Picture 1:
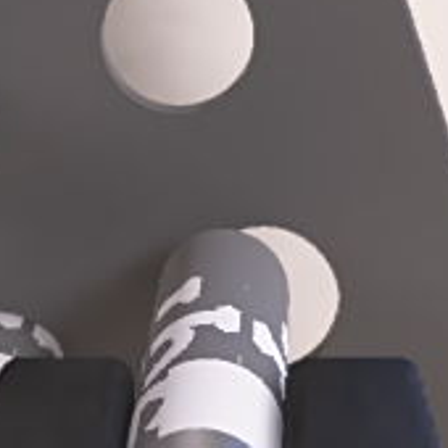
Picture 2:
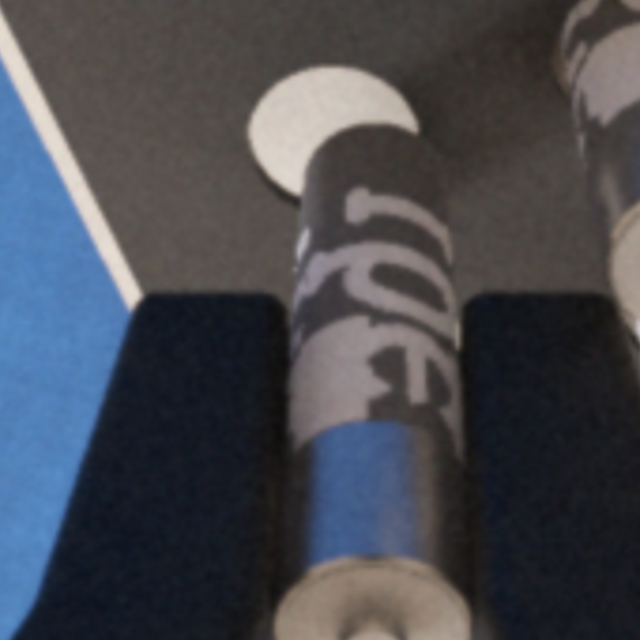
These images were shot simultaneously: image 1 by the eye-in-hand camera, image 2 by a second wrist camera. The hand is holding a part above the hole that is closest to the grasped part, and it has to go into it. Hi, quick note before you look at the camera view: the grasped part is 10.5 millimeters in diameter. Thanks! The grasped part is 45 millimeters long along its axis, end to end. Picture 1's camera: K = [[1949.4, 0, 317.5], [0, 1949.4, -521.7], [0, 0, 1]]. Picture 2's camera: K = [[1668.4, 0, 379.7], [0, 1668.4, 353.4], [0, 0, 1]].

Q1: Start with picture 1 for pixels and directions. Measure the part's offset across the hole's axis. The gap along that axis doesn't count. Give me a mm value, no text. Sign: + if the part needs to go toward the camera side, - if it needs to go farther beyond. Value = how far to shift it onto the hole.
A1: -1.6

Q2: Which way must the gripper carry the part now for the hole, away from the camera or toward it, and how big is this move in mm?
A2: Away from the camera, 1.6 mm.

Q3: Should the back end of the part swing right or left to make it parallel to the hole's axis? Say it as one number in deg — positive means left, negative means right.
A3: 0
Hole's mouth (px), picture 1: (262, 303)
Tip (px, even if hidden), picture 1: (224, 292)
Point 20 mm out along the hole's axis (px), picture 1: (254, 422)
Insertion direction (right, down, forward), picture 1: [0.00, 0.00, 1.00]
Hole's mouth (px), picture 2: (333, 144)
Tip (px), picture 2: (375, 182)
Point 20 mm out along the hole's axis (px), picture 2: (326, 305)
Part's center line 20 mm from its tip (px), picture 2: (374, 350)
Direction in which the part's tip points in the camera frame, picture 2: [0.00, -0.61, 0.79]
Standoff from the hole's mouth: 2.3 mm
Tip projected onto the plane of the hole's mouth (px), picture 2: (375, 166)
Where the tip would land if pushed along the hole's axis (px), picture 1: (225, 280)
